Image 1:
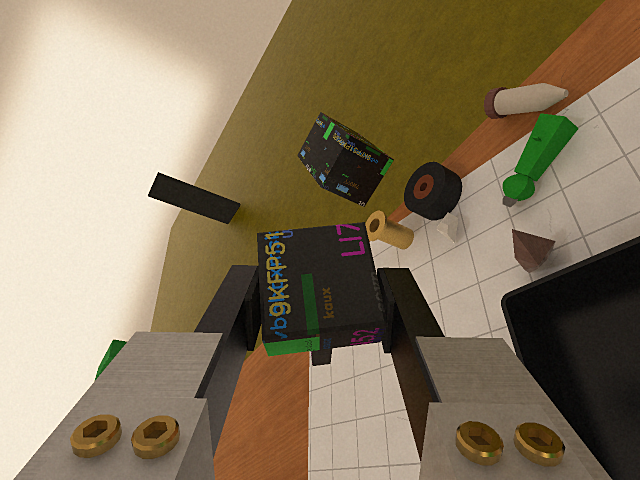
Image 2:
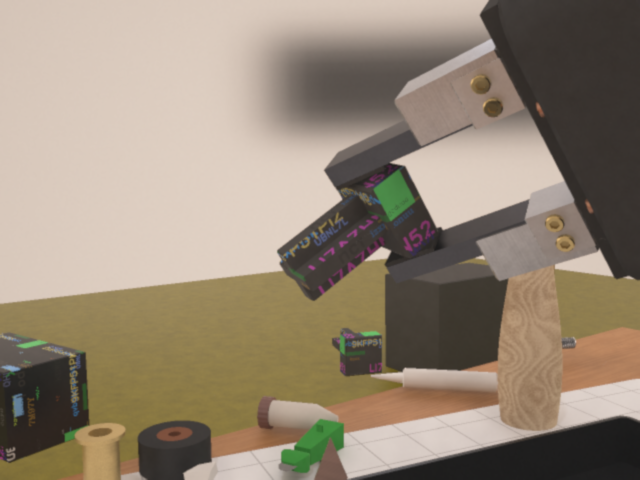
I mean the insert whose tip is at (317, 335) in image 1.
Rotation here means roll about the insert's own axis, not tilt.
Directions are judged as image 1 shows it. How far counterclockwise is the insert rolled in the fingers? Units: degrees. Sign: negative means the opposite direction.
+8
